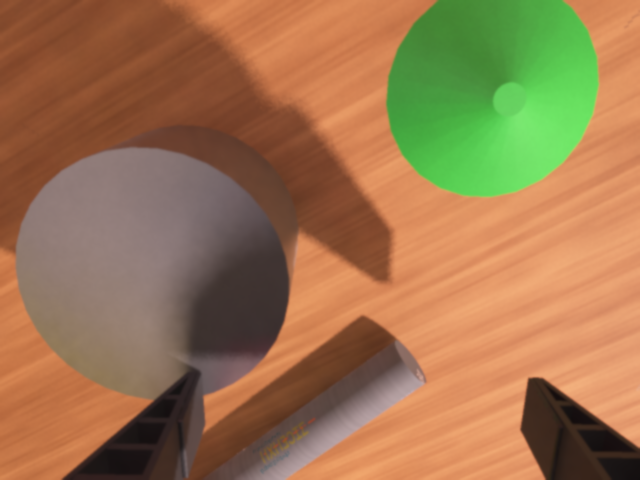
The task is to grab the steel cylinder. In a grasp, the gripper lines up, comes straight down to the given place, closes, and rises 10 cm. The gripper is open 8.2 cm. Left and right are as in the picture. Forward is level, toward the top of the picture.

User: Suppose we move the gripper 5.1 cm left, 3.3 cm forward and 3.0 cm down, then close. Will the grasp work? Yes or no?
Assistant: Yes

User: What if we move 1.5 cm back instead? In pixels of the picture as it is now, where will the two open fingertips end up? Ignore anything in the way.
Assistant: (209, 447) and (518, 452)
